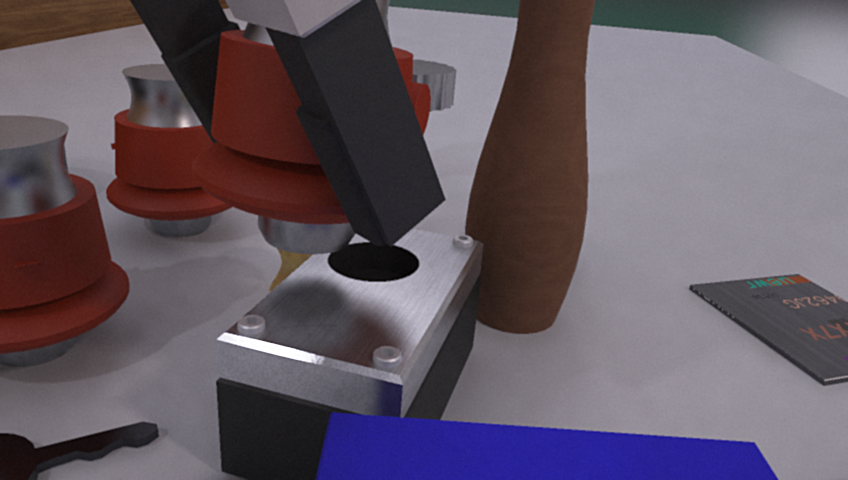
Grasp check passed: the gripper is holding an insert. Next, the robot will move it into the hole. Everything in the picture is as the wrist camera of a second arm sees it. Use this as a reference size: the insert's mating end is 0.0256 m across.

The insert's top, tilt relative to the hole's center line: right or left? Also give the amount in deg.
Right, 3.0°

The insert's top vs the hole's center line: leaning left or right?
Right

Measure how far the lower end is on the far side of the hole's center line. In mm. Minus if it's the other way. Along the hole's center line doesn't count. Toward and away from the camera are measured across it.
-6.3

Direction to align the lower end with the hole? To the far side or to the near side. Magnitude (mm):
Far side, 6.3 mm

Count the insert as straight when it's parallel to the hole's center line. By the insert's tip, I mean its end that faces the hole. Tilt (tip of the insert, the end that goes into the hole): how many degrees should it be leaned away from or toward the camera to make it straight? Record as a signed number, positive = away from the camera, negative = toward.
2.4°

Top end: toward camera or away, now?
away
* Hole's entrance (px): (373, 260)
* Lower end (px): (307, 237)
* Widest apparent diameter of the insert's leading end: 86 px
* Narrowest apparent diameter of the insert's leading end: 31 px
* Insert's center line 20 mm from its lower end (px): (311, 164)
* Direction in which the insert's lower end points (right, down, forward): [-0.12, 0.93, 0.36]
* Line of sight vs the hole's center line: 64.3°
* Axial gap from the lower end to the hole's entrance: 9.4 mm
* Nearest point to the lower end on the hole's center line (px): (375, 230)
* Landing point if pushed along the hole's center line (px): (307, 269)
